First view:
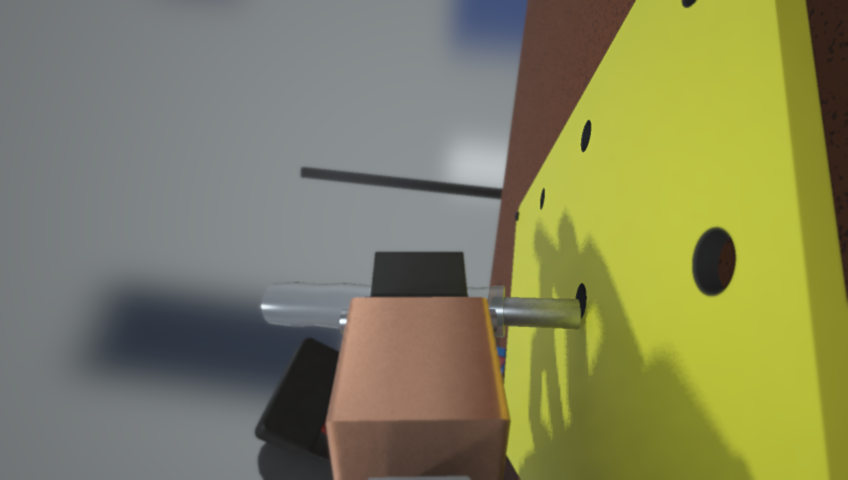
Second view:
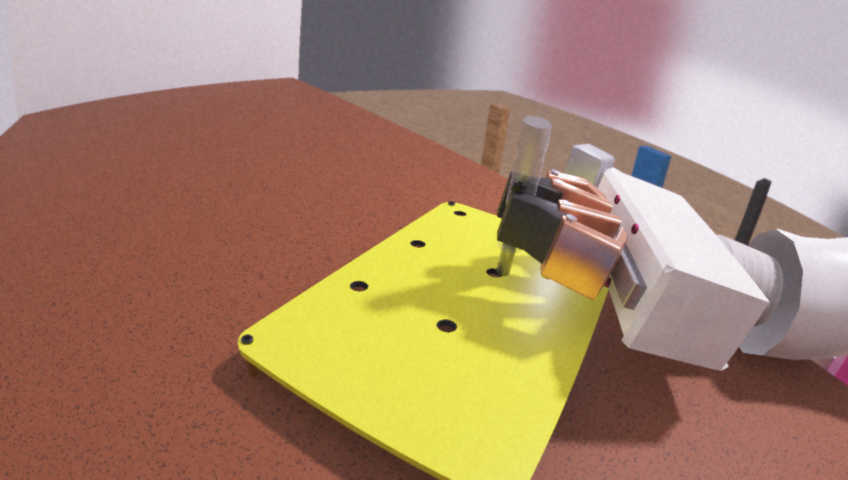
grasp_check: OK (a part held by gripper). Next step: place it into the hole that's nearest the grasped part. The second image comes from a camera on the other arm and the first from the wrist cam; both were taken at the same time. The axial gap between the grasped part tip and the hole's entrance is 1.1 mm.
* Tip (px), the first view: (578, 314)
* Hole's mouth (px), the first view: (580, 300)
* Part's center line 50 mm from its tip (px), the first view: (387, 307)
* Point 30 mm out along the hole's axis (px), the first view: (463, 286)
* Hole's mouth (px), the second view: (494, 272)
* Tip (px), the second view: (502, 271)
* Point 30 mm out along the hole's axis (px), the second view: (505, 221)
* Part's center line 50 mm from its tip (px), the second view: (522, 192)
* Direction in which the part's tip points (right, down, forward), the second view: [-0.06, 0.76, 0.65]
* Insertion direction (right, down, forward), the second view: [-0.10, 0.87, 0.48]
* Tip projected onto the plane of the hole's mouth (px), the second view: (502, 273)
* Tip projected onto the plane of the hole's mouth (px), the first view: (583, 314)
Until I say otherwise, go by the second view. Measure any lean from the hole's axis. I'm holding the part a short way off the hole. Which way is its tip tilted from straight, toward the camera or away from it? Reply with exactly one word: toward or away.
away
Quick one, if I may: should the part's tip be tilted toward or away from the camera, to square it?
Toward
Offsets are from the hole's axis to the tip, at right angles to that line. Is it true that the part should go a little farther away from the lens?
No
